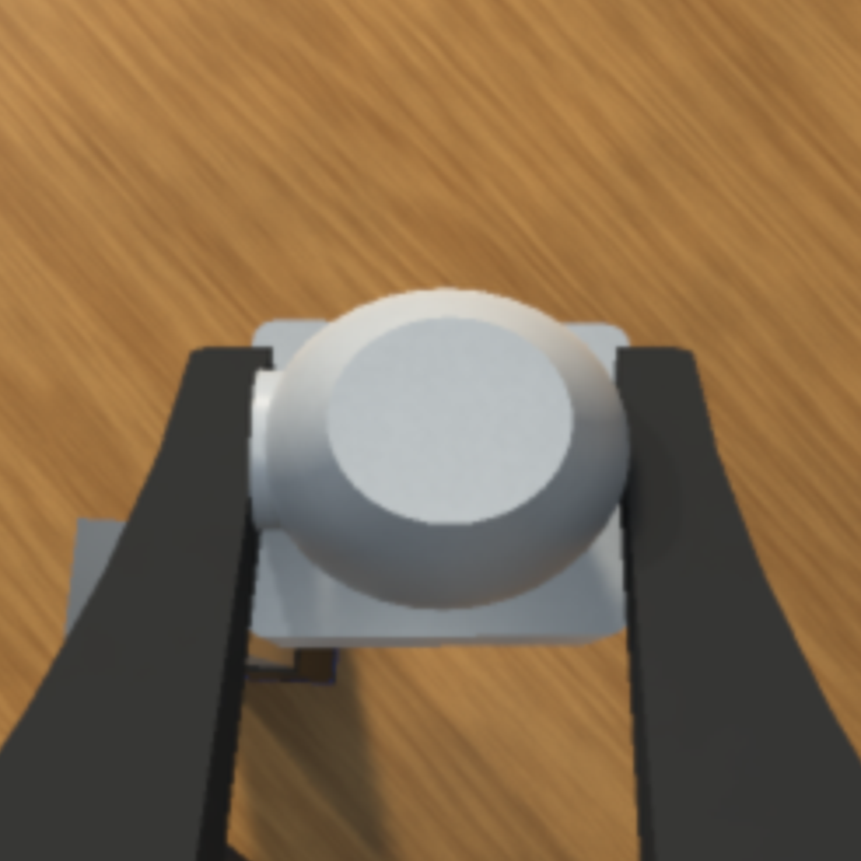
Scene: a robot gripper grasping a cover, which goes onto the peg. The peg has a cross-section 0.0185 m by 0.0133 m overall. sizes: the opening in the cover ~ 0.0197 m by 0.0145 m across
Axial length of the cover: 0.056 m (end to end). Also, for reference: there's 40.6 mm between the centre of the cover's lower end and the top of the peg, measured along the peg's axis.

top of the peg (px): [156, 584]
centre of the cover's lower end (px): [436, 508]
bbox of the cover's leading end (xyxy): [265, 372, 601, 648]
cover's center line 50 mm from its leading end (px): [448, 432]
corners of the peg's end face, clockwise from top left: [77, 518], [247, 528], [235, 650], [63, 640]
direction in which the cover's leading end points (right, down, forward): [-0.12, 0.20, 0.97]
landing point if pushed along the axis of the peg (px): [443, 547]
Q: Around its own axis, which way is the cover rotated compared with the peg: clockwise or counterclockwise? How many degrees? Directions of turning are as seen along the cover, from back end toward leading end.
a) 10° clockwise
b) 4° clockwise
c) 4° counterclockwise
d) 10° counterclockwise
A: c
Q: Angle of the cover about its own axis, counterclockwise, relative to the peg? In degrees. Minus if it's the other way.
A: +4
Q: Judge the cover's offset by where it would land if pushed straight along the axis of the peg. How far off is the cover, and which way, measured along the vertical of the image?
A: 4 mm toward the top
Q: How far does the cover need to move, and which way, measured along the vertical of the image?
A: 4 mm toward the bottom
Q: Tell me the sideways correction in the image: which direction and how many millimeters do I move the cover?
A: Left, 31 mm
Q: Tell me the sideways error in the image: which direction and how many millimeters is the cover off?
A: Right, 31 mm
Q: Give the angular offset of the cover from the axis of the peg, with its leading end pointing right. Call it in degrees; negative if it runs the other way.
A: -2
